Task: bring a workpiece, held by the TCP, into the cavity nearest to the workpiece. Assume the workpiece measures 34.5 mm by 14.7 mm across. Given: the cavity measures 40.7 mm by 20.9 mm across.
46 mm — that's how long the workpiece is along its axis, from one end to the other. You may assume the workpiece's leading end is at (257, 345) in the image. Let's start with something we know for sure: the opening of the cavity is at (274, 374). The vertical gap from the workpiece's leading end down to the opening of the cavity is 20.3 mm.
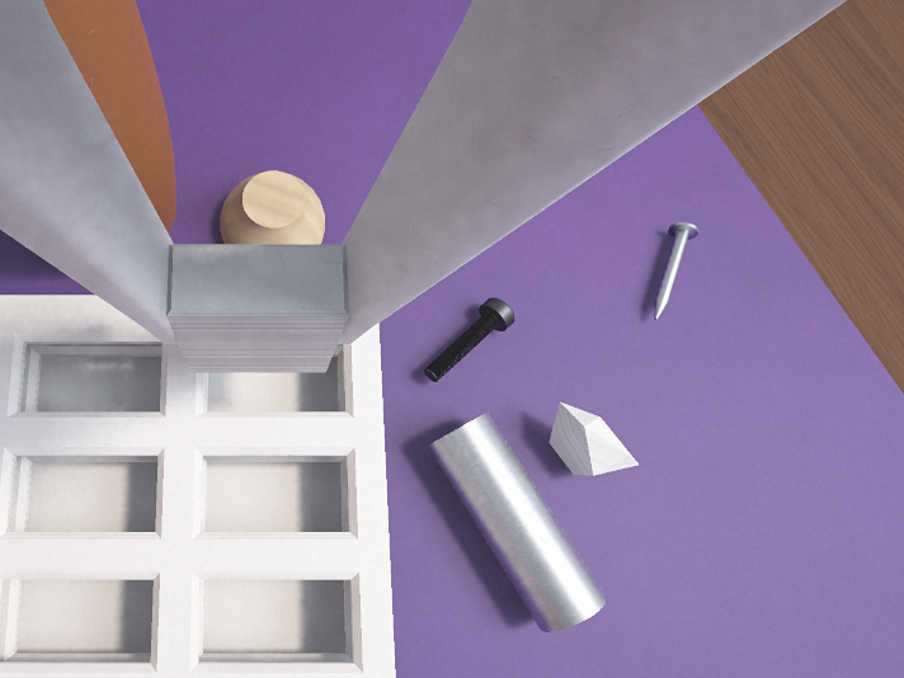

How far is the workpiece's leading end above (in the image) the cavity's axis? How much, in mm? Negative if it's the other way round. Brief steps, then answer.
Leading end at (257, 345), cavity at (274, 374)
Gap along the axis ≈ 20.3 mm
Pushed straight in, it lands at (257, 365)
Its miss has a component of 9.0 px up in the image
Scale that way ≈ 3.38 px/mm
Offset = 9.0 / 3.38 = 2.7 mm
=> 2.7

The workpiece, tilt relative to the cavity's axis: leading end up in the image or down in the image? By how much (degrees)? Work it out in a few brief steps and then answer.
Leading end at (257, 345)
30 mm back along its center line: (257, 306)
If it were straight, that would be at (257, 306)
The difference has a component of 0.1 px down in the image
At about 4.42 px/mm, that's 0.1 / 4.42 = 0.0 mm
Its rear end leans asin(0.0 / 30) = 0° that way
=> 0°
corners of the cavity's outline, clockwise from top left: (204, 339), (344, 339), (346, 410), (202, 410)
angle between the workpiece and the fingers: 6°
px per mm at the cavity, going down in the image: 3.4
